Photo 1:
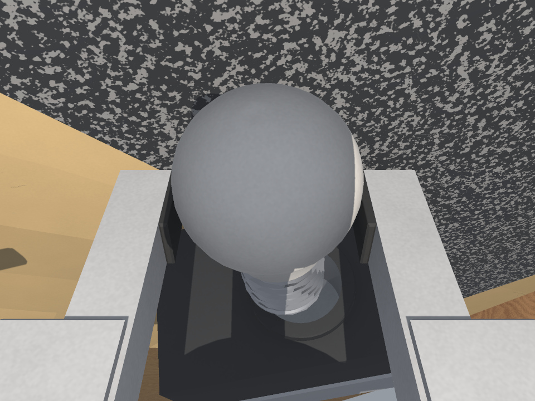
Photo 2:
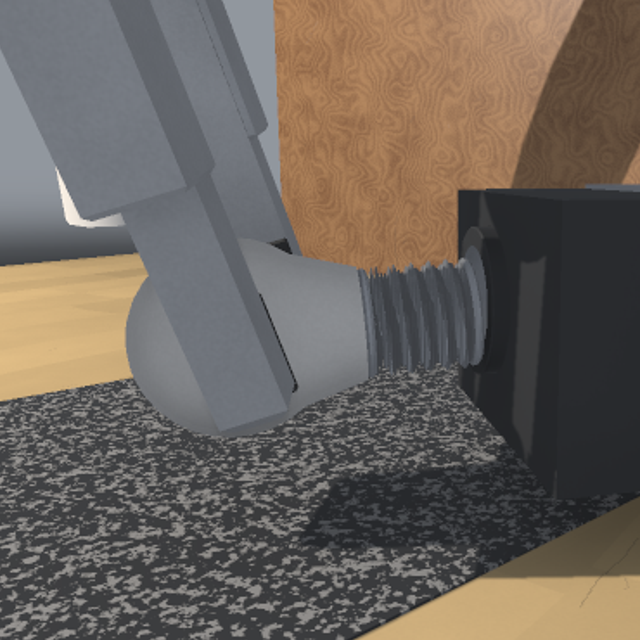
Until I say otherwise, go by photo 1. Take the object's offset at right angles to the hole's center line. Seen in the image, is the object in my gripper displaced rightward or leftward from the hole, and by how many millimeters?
Leftward, 4.8 mm
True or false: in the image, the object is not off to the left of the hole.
False
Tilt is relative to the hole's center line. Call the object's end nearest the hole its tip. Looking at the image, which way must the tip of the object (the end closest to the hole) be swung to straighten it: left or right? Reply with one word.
right
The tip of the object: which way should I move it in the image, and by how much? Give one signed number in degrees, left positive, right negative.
-2°
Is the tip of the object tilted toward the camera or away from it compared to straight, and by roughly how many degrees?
Toward the camera, 4°
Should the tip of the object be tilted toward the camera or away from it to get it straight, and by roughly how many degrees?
Away from the camera, 4°
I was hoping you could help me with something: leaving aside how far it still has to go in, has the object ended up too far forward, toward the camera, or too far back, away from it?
back
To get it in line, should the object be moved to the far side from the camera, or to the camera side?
To the camera side, 2.0 mm.
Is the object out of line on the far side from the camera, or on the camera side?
On the far side from the camera, 2.0 mm.
